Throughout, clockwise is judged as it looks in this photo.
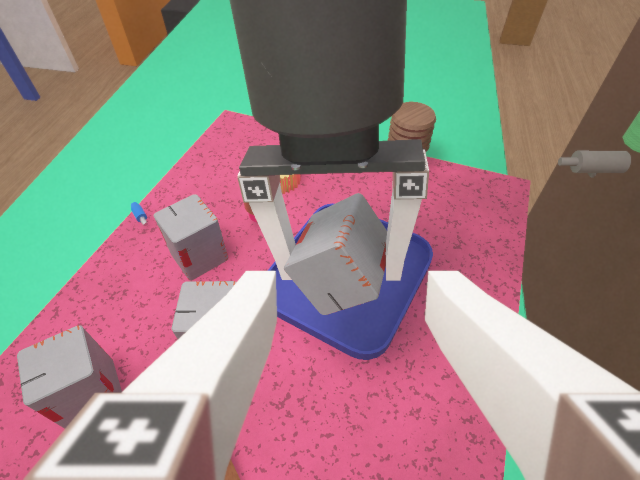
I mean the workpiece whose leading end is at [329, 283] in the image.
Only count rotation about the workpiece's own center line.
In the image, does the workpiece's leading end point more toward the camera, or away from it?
toward
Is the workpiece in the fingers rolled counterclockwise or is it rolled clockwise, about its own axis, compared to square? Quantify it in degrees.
counterclockwise, 31°
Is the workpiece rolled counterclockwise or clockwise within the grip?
counterclockwise
